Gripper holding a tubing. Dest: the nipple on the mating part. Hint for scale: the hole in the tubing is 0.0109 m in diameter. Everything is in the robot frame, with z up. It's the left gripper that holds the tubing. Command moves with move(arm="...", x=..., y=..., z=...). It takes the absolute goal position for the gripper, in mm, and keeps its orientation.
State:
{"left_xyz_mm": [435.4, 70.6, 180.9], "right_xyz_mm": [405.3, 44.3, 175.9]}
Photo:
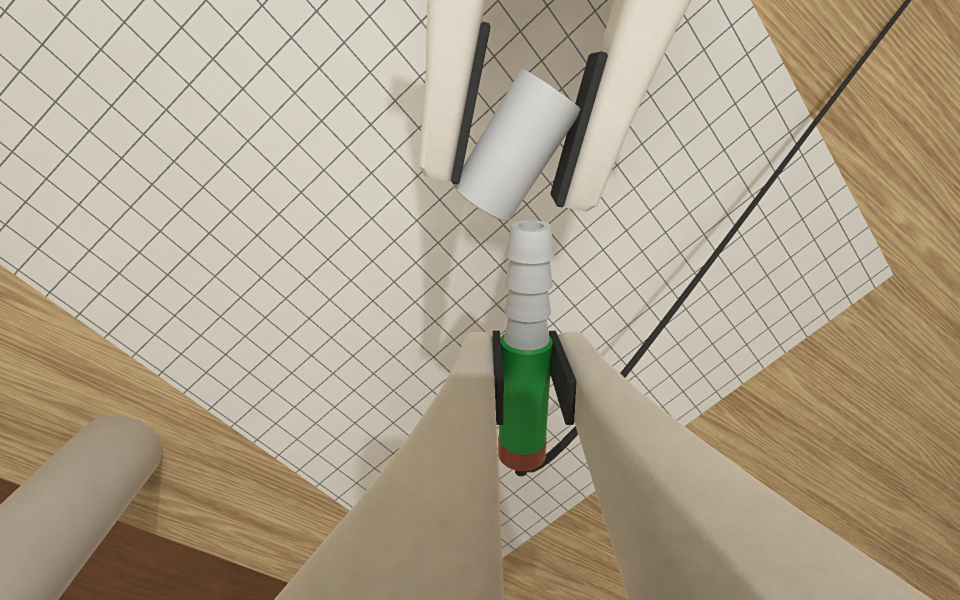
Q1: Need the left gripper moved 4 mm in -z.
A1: move(arm="left", x=435.4, y=70.6, z=176.9)
